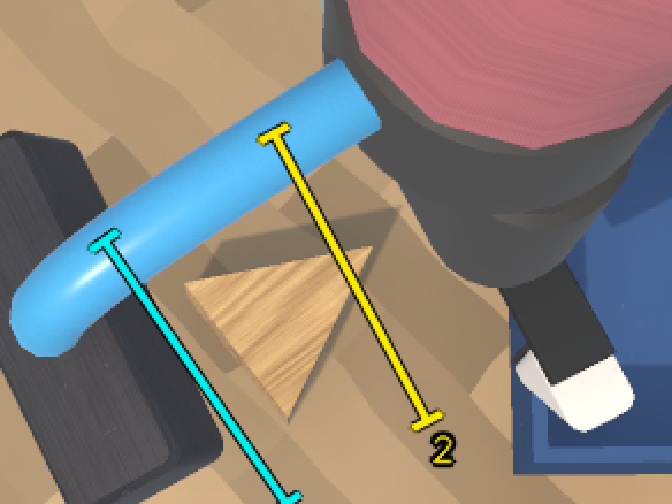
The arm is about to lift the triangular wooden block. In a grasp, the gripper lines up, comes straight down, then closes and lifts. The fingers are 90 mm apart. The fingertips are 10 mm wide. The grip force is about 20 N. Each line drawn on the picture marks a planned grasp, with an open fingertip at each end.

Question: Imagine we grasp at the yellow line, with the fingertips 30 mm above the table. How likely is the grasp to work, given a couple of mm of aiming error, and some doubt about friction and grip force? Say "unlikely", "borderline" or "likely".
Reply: unlikely
